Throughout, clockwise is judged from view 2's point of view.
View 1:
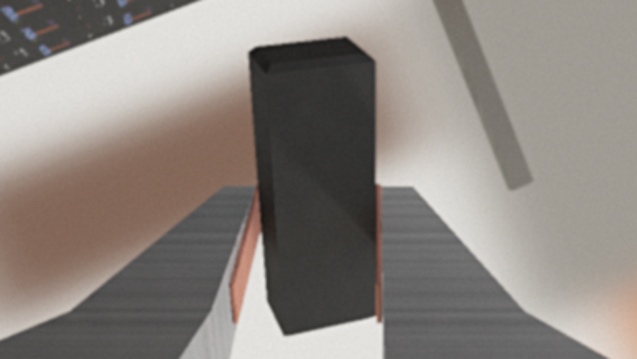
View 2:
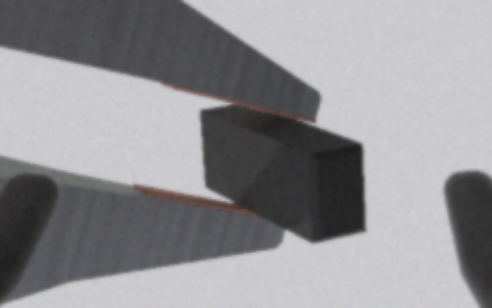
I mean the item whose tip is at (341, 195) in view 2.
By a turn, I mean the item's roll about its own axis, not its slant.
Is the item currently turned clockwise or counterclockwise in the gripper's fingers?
counterclockwise
